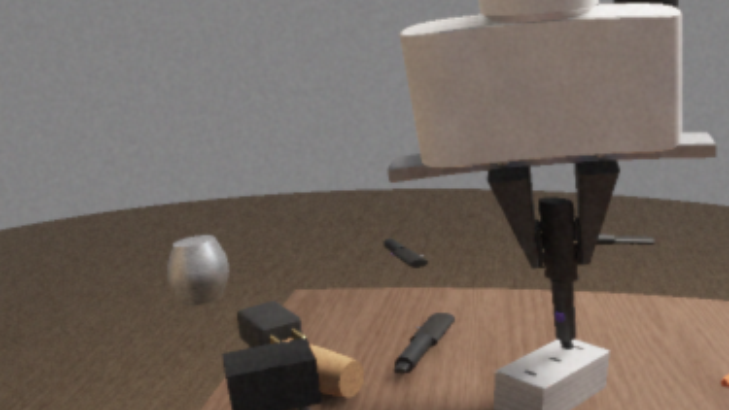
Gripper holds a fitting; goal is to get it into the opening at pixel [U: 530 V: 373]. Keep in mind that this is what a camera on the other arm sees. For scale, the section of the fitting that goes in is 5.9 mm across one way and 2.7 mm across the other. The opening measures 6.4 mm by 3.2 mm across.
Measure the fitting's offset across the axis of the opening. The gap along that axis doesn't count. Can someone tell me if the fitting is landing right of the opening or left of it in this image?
It's landing right of it.
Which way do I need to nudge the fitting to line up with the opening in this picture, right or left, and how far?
Left, 15.1 mm
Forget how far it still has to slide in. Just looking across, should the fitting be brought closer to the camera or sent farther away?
closer
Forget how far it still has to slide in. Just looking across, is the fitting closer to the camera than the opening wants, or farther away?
farther away
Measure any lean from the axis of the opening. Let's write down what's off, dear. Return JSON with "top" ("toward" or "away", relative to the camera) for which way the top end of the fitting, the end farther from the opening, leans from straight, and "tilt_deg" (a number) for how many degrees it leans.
{"top": "toward", "tilt_deg": 13.2}
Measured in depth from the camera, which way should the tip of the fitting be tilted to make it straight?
Toward the camera
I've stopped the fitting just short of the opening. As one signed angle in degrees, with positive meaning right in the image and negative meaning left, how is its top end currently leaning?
-7.3°
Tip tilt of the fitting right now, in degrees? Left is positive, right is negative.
-7.3°
